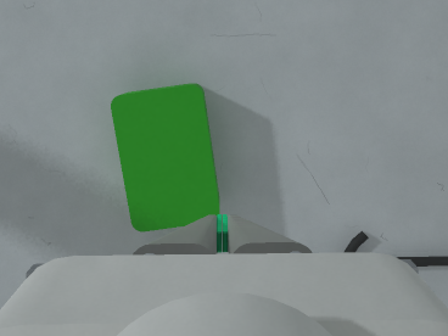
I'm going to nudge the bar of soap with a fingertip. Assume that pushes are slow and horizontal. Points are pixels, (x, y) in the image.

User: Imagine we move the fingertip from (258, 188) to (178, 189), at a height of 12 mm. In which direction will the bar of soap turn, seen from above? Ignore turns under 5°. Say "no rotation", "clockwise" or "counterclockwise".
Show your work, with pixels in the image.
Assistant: In the image, it goes mostly left.
The center of mass is at (168, 156).
The push's line passes below the center of mass.
Pushing left, below the center of mass, turns it clockwise.
Answer: clockwise
